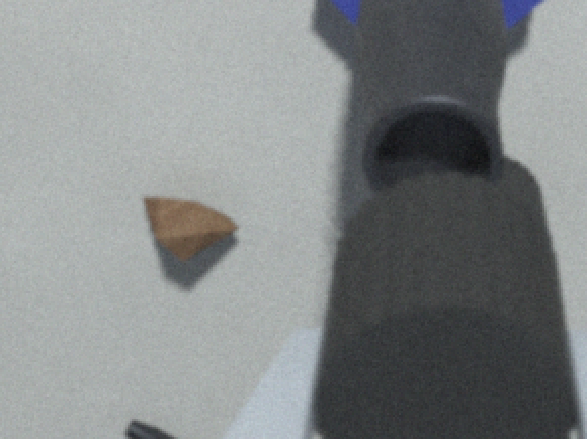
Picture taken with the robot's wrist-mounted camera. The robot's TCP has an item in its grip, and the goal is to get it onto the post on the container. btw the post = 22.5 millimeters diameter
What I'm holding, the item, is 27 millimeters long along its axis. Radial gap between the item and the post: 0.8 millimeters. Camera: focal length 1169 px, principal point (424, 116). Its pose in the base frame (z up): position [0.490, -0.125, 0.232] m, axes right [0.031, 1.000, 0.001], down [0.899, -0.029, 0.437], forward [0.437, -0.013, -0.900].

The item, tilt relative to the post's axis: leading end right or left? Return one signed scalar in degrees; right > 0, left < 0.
1

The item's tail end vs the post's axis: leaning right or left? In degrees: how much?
1 degree left

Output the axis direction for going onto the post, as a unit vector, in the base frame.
[0.00, 0.00, -1.00]

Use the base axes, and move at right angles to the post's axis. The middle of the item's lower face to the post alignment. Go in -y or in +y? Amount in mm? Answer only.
1.4 mm -y

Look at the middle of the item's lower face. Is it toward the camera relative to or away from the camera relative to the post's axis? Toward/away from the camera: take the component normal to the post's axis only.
Toward

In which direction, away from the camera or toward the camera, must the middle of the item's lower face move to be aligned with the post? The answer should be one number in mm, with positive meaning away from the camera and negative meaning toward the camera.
5.0

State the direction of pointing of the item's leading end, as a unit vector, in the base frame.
[-0.01, 0.02, -1.00]
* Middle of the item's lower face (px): (445, 269)
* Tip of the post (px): (433, 162)
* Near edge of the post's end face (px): (432, 100)
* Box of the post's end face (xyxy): [365, 100, 501, 220]
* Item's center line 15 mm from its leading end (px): (445, 342)
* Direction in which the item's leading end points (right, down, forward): [0.02, -0.45, 0.90]
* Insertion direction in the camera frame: [0.00, -0.44, 0.90]
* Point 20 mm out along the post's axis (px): (434, 228)
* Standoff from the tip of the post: 38.3 mm
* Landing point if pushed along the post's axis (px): (441, 133)
